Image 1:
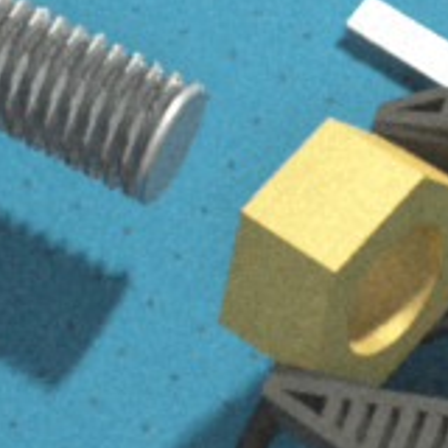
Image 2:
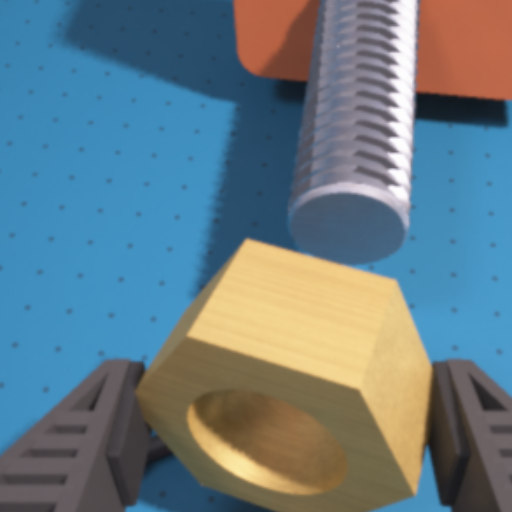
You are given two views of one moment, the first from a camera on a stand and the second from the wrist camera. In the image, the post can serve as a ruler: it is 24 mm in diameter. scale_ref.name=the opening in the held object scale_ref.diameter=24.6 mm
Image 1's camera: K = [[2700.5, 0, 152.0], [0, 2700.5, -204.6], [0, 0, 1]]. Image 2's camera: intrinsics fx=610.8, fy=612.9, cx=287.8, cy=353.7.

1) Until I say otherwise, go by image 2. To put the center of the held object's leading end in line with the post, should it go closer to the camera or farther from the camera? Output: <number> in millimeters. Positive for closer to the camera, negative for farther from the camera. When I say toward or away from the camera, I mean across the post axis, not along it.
-3.5
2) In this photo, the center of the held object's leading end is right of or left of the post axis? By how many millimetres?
4.5 mm left
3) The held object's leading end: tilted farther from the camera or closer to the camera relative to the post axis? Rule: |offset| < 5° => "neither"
farther
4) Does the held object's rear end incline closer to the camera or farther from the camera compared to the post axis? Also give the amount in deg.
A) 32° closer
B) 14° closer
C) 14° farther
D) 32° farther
B
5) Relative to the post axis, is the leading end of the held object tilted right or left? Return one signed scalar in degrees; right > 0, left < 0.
12
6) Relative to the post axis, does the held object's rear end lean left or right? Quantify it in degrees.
12° left
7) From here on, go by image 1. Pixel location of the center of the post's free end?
(175, 146)
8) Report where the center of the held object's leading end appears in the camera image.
(302, 228)
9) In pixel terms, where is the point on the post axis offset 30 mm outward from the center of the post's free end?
(329, 223)
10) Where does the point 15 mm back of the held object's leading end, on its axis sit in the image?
(370, 272)
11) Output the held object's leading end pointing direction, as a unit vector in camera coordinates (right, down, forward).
[-0.72, -0.40, 0.57]
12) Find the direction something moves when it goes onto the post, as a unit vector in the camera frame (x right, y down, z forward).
[-0.87, -0.40, 0.29]
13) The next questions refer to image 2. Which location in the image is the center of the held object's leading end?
(308, 346)
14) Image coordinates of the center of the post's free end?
(346, 231)
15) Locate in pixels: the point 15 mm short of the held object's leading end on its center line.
(278, 417)
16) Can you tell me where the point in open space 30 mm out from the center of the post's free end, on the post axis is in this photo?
(332, 374)
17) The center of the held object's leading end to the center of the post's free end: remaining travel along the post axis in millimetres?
27.0 mm
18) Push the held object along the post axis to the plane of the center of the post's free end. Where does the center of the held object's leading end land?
(324, 217)
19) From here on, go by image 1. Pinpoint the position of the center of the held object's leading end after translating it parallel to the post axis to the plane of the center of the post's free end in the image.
(162, 157)
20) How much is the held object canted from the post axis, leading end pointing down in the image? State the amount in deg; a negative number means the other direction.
-5
